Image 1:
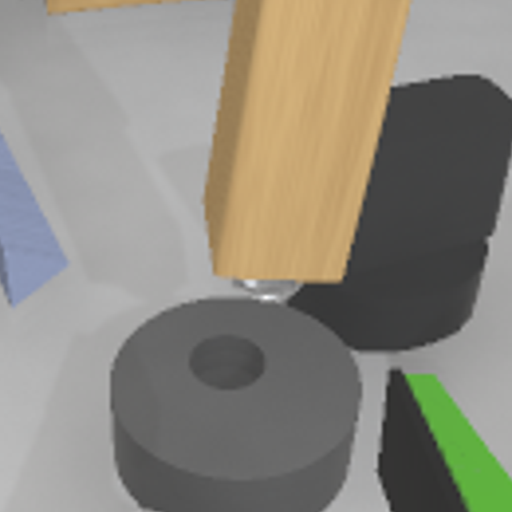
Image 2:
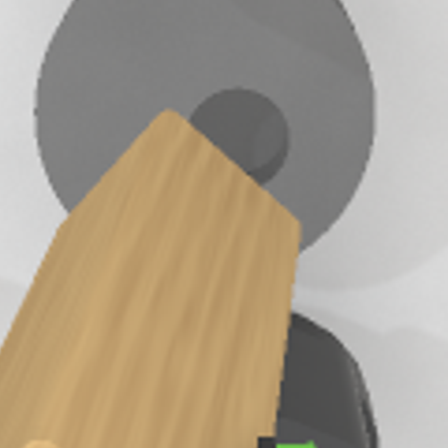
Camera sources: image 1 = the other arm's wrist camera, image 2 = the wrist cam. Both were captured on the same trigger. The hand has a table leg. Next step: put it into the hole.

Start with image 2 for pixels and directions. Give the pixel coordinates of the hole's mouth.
(237, 140)
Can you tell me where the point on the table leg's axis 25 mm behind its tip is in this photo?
(163, 276)
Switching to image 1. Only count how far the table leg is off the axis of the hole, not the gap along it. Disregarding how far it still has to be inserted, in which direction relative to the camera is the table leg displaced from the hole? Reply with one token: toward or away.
toward
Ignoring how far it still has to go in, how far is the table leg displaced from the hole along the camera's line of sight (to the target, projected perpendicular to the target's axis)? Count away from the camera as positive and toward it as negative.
-4.0 mm
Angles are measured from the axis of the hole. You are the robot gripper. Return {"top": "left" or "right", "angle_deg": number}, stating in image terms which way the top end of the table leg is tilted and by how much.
{"top": "right", "angle_deg": 6}
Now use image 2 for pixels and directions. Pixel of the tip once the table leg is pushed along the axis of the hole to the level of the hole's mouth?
(190, 146)
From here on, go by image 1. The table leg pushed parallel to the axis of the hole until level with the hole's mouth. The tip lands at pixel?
(255, 376)
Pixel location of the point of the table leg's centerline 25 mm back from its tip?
(284, 174)
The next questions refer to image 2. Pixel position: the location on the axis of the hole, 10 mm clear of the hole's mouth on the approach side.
(237, 158)
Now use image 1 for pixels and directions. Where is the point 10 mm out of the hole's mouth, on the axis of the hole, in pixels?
(229, 328)
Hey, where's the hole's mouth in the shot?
(227, 361)
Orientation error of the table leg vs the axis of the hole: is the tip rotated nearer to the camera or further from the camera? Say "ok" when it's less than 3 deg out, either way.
ok
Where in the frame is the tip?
(263, 275)
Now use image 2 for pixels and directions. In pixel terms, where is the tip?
(186, 203)
